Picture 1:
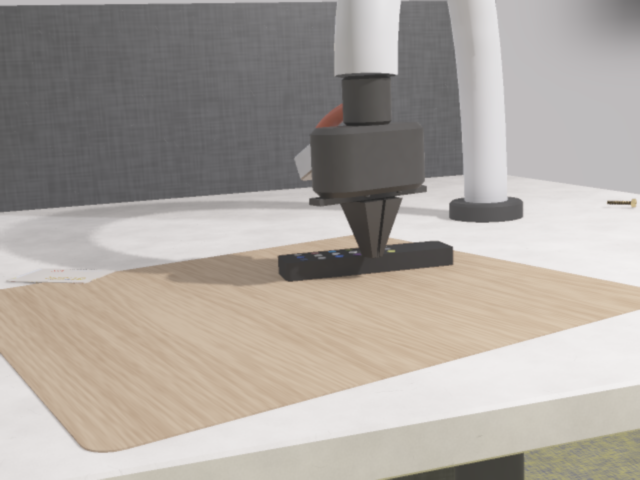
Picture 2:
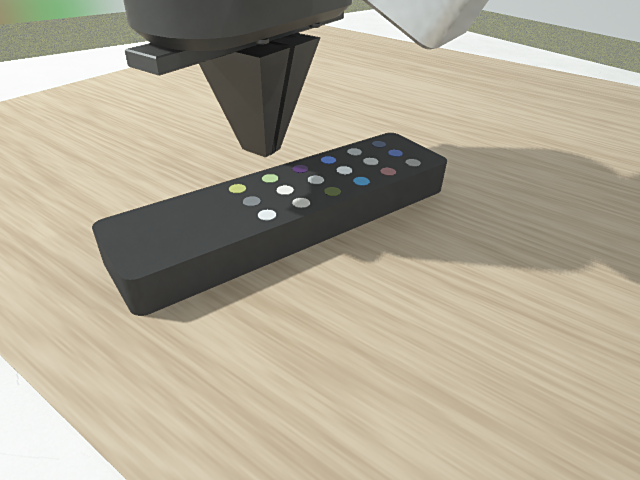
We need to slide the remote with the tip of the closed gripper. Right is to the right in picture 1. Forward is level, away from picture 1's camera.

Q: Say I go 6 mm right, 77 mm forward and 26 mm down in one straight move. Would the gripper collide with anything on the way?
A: Yes
